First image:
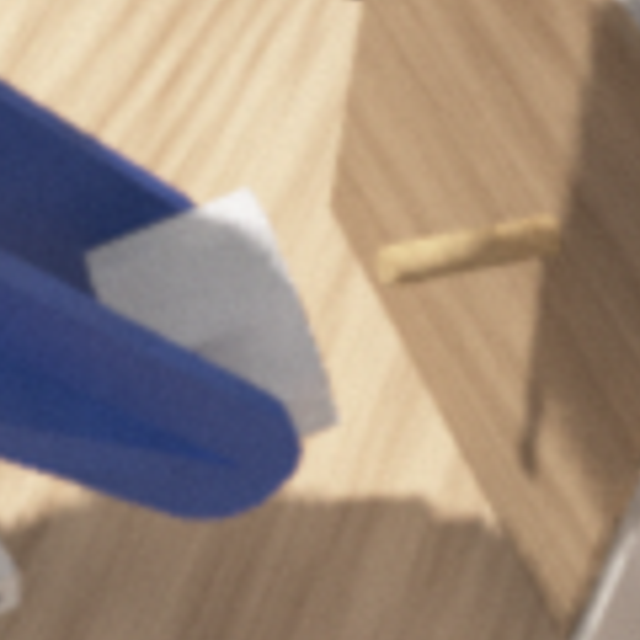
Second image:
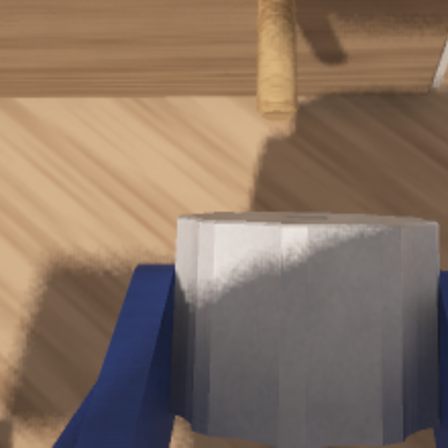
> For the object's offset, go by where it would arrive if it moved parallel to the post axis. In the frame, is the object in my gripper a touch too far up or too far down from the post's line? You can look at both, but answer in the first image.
down
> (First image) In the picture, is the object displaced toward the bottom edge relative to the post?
Yes
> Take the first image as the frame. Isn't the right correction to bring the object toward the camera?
No
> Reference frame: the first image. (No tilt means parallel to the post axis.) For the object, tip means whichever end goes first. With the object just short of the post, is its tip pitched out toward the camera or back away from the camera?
Out toward the camera
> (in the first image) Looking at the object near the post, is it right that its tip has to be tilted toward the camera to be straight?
No
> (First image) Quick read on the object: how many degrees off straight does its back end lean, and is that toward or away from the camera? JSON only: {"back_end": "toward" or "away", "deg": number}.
{"back_end": "away", "deg": 14}
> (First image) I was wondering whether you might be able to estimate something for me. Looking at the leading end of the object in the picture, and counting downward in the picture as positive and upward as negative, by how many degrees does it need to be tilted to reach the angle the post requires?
+10°
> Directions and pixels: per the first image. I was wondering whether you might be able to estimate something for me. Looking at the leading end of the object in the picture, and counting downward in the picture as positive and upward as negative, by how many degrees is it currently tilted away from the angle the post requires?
-10°
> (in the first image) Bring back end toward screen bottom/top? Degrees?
Toward screen top, 10°
